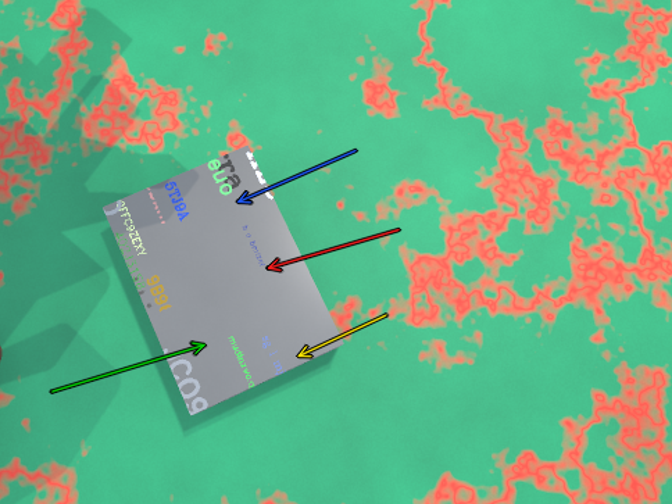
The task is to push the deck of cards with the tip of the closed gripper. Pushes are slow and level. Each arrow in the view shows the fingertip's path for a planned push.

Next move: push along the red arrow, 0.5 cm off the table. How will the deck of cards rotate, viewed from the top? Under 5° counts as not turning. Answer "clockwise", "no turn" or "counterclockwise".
no turn
